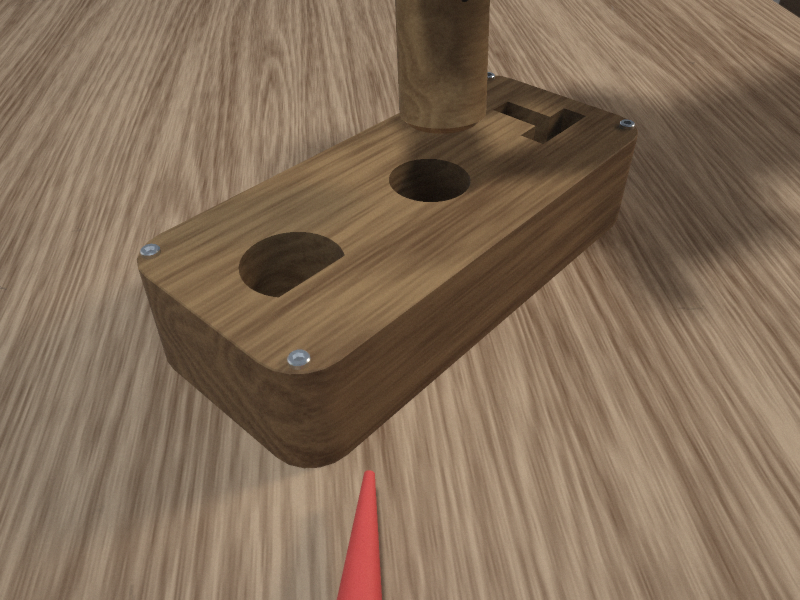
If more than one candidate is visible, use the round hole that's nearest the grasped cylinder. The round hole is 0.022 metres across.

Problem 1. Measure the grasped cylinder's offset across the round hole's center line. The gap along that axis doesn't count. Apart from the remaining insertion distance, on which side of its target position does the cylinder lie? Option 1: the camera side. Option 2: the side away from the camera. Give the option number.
1
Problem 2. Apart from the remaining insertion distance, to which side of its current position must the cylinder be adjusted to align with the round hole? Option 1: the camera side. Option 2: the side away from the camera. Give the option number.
2
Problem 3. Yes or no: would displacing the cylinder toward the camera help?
No
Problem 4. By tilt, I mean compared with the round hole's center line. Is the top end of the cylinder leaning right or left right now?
Left
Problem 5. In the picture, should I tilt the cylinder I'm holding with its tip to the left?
Yes
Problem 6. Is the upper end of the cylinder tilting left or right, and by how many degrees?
Left, 2 degrees
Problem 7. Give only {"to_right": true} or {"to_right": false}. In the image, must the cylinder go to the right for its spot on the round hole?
{"to_right": false}
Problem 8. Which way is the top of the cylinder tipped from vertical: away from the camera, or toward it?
away
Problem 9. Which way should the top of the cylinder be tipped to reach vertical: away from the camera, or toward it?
toward
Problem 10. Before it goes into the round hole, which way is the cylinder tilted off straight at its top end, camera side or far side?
Far side
